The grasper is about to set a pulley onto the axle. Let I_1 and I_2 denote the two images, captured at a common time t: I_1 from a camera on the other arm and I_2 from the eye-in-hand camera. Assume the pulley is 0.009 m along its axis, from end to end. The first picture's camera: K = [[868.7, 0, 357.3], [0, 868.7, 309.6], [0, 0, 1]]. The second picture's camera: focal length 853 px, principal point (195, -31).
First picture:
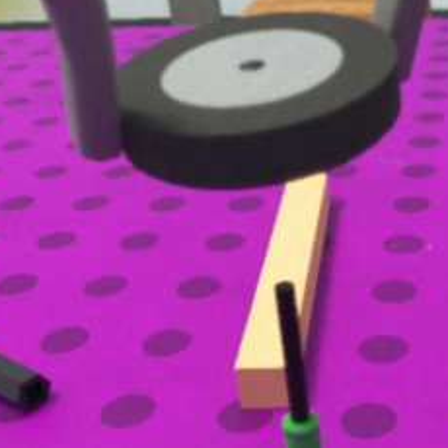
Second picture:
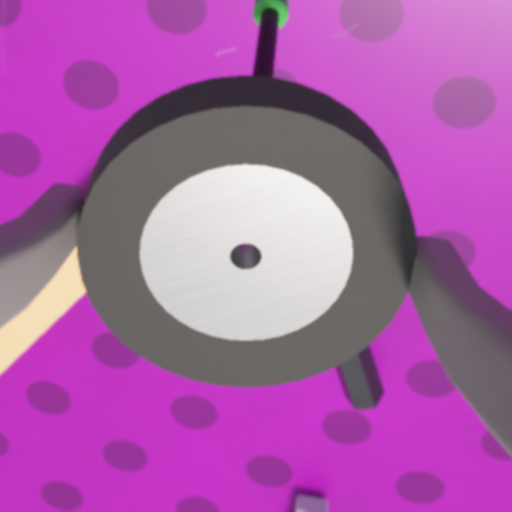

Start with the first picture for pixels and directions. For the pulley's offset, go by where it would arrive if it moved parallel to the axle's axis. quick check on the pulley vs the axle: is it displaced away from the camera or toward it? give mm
away from the camera, 1.2 mm
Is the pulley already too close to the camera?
No
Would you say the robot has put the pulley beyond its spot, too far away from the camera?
Yes
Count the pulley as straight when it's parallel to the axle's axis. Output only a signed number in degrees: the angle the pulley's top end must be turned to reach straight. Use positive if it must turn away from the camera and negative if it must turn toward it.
6
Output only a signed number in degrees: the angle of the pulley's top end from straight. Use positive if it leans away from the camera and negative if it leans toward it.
-6
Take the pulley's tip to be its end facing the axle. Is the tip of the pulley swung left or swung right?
It's swung right.
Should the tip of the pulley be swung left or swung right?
It should be swung left.
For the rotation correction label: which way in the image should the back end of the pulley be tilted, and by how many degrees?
Right, 4°
